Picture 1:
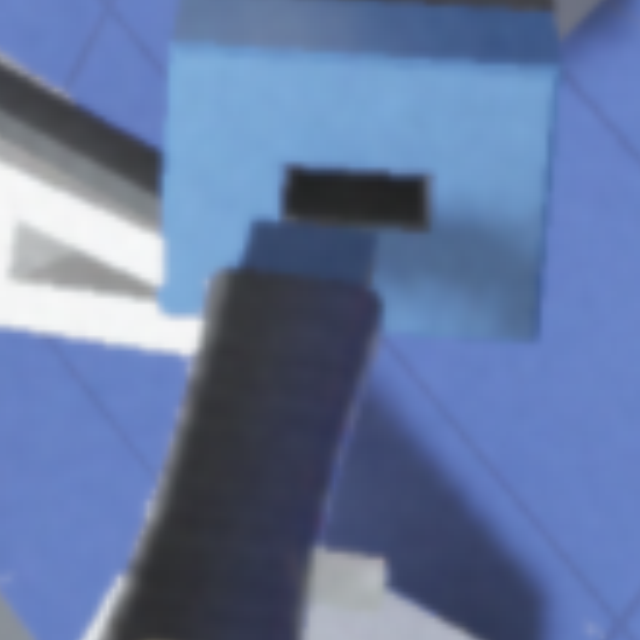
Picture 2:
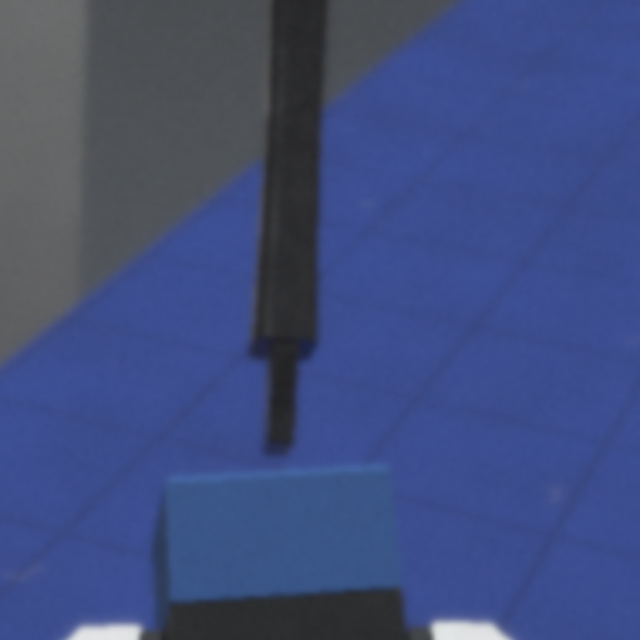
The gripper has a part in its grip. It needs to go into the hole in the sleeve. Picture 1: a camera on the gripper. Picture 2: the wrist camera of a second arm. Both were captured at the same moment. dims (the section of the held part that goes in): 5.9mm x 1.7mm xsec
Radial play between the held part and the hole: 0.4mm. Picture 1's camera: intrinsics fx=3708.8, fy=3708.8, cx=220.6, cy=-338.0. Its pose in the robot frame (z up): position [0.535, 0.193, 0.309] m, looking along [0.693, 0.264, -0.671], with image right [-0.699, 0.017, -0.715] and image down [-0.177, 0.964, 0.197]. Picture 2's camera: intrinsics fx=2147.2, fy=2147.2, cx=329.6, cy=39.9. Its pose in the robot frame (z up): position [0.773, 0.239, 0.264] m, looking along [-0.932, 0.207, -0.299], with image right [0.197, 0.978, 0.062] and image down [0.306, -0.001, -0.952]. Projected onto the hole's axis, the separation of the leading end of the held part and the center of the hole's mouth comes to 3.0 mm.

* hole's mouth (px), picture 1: (356, 198)
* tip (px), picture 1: (314, 240)
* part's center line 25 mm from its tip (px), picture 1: (229, 551)
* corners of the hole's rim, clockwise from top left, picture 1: (287, 168), (429, 178), (425, 227), (284, 218)
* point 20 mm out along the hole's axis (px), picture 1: (349, 388)
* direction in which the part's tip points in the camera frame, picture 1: [0.16, -0.36, 0.92]
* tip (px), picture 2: (277, 449)
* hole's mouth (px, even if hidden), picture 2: (264, 502)
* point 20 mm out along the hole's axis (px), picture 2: (242, 219)
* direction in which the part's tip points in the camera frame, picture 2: [-0.04, 0.94, -0.33]
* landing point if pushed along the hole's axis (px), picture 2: (281, 495)
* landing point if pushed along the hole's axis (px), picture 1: (316, 214)
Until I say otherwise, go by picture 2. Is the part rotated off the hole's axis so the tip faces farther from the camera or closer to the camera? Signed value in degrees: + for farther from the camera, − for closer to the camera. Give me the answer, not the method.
5
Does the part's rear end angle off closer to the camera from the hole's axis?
yes
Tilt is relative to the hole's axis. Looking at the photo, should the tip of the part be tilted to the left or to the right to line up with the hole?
To the right.
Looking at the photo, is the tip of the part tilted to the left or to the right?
To the left.
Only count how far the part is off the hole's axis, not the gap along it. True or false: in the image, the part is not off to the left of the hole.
True
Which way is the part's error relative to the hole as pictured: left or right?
Right
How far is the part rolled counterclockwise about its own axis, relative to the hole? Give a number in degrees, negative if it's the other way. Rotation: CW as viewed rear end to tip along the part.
-1
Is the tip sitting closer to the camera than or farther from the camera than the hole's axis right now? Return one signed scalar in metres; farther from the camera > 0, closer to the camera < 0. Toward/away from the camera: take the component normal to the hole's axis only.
-0.0017
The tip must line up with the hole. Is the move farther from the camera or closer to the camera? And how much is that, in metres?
farther, 0.0017 m
